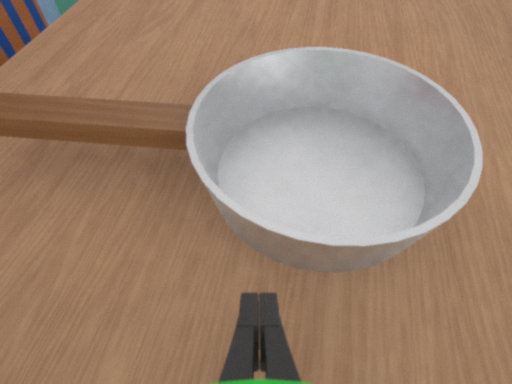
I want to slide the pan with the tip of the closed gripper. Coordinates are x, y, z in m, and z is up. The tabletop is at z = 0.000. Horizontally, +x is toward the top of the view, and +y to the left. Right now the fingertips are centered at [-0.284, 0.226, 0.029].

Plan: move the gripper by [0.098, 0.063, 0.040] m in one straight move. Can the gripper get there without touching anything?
Yes

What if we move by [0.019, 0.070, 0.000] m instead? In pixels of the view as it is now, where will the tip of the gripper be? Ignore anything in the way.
[88, 267]

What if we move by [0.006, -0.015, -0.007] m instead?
[296, 304]

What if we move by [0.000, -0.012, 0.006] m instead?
[291, 307]

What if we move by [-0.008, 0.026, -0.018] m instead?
[194, 348]
